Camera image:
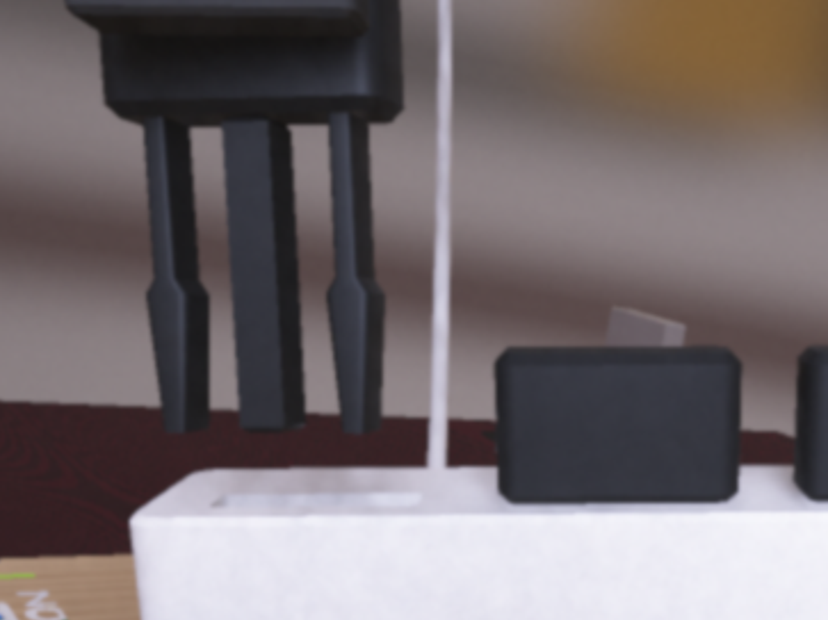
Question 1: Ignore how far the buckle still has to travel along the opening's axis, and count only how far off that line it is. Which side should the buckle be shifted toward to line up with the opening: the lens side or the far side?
the far side
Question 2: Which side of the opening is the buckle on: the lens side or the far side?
the lens side
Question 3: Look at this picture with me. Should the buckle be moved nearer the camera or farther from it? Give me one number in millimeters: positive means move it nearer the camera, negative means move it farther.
-13.1 mm
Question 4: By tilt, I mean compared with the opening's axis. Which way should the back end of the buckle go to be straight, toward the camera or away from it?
Toward the camera, by 6°.
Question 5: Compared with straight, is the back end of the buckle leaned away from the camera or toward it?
Away from the camera
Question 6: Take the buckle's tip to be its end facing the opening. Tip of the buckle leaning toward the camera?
Yes
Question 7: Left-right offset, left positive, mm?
3.3 mm
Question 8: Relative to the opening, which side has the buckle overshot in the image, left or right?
Left
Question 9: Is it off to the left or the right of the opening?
left
